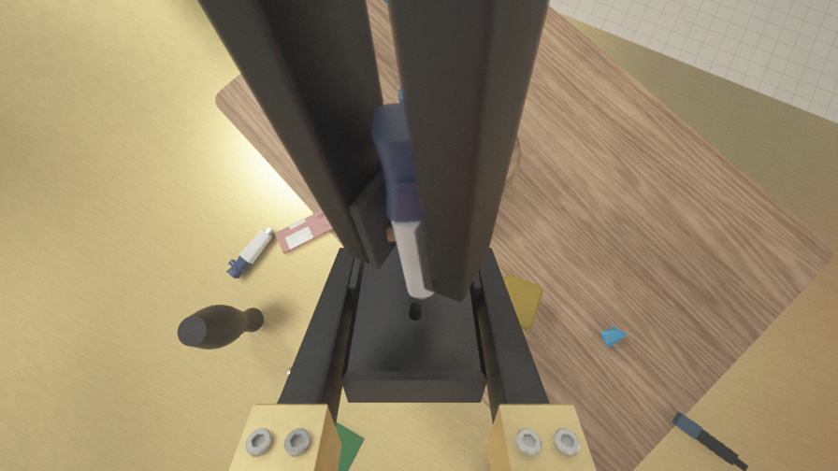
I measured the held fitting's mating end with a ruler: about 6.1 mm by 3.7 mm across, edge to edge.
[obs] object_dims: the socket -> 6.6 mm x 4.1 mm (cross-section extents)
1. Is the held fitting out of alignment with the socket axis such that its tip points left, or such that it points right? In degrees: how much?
3.2° right
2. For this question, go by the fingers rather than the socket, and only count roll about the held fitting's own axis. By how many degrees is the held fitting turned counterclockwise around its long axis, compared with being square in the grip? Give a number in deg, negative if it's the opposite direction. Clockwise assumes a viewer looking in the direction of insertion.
29.6
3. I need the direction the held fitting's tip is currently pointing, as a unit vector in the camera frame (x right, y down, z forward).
[0.06, 0.63, 0.77]
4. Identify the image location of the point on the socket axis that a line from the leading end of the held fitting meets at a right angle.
[415, 289]
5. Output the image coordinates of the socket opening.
[415, 311]
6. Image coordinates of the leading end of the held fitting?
[421, 290]
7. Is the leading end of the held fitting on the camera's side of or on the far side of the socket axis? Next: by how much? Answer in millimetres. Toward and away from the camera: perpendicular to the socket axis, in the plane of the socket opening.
0.3 mm to the camera's side
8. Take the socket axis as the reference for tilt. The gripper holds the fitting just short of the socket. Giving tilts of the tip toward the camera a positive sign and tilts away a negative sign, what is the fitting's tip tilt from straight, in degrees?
-8.4°
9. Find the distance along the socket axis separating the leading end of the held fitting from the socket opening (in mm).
10.3
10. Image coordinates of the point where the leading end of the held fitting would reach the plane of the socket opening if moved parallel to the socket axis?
[421, 311]
